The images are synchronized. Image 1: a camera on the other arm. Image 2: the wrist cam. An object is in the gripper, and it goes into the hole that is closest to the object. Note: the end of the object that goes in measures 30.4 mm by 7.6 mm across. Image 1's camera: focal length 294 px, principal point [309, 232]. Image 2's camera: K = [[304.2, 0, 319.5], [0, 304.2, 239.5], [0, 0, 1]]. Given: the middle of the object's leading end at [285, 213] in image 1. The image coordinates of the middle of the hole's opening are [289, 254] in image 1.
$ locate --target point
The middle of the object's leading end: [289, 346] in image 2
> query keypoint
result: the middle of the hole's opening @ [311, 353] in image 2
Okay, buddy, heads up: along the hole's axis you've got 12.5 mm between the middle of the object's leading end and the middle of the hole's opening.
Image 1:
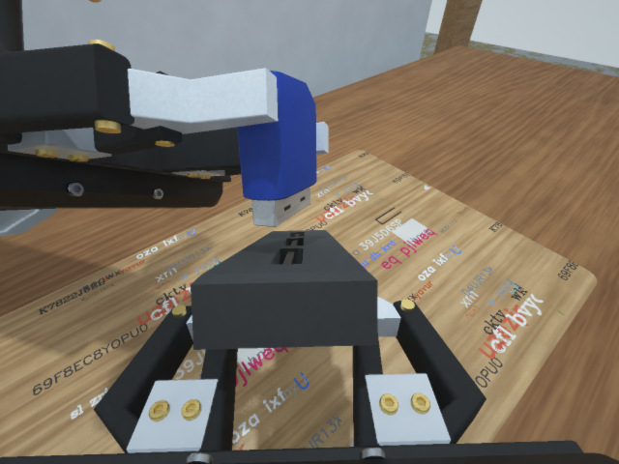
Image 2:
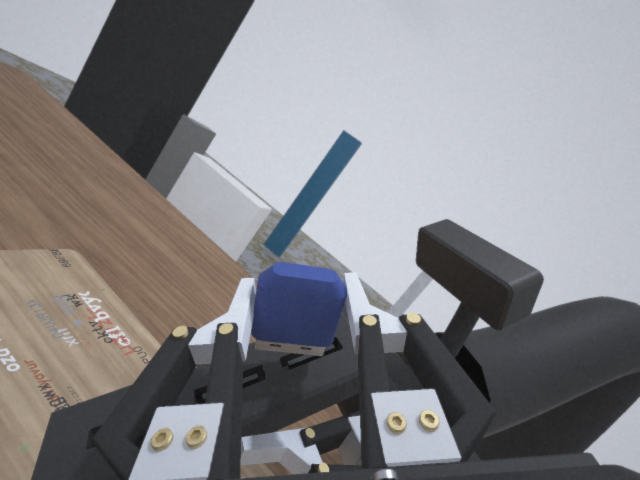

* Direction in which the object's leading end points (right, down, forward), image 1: [0.02, 0.95, 0.32]
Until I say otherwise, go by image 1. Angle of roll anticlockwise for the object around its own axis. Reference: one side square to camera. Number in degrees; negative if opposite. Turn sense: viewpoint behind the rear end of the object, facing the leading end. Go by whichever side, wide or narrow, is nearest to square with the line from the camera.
-25
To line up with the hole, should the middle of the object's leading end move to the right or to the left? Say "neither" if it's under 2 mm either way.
neither
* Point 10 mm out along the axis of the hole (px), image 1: [288, 222]
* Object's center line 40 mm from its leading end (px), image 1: [279, 81]
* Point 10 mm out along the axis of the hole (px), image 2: [310, 339]
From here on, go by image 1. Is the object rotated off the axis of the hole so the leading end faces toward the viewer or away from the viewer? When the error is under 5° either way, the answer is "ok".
Away
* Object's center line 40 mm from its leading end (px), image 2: [305, 273]
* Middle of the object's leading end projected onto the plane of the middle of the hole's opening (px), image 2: [291, 363]
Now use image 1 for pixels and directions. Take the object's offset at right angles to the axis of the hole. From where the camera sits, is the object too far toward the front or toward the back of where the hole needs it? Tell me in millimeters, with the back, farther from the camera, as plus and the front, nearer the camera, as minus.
+11 mm
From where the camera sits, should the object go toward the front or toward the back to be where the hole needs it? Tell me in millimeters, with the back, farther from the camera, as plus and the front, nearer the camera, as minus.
-11 mm
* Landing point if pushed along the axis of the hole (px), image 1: [286, 250]
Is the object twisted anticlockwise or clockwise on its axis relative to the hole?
Clockwise
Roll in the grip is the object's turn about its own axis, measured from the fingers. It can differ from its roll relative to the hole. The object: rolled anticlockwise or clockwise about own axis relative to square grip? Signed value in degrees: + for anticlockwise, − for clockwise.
1
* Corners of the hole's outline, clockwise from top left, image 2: [278, 358], [336, 336], [343, 348], [284, 372]
